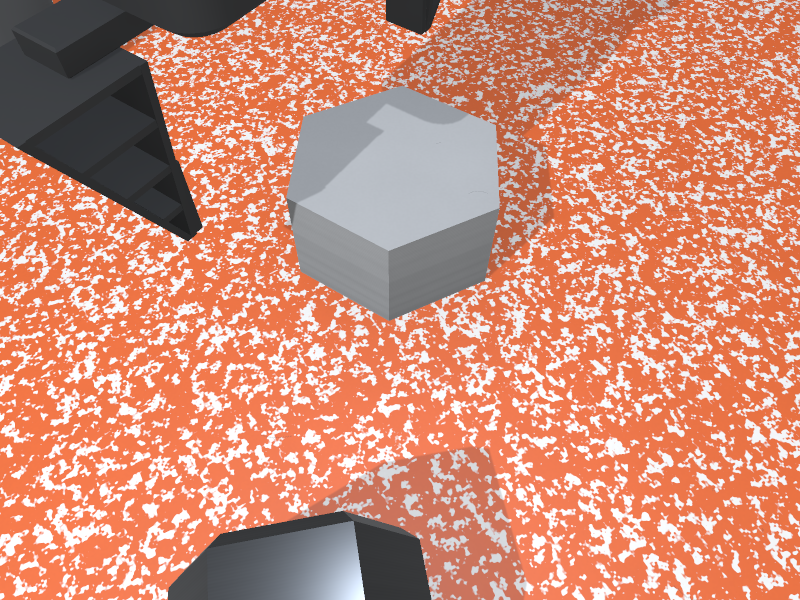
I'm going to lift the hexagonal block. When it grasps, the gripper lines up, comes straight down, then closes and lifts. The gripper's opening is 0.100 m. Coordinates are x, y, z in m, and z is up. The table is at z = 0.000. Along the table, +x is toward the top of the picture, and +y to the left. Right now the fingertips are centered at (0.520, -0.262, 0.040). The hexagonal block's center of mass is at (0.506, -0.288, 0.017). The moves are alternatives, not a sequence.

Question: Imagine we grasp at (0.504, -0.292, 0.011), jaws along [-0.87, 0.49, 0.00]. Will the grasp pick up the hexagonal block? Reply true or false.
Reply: true

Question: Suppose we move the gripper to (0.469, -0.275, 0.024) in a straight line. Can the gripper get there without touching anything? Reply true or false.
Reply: false

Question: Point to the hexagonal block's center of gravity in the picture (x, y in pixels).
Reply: (395, 200)

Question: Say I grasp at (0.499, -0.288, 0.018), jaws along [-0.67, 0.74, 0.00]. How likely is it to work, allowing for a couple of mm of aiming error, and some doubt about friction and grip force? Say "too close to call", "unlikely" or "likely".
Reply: likely

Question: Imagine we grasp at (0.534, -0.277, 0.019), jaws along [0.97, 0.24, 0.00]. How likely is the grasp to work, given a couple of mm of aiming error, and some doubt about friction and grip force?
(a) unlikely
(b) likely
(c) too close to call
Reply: a

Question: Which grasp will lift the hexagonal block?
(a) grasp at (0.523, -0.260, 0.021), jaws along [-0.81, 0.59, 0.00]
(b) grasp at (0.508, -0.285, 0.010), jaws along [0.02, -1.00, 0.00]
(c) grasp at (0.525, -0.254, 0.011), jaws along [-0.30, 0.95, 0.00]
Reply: (b)

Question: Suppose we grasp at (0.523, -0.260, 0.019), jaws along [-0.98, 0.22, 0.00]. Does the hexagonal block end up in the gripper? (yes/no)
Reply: no

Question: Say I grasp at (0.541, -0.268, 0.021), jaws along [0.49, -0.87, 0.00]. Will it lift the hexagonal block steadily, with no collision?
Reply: No.

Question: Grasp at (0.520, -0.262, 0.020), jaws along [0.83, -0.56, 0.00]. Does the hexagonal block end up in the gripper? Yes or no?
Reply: No
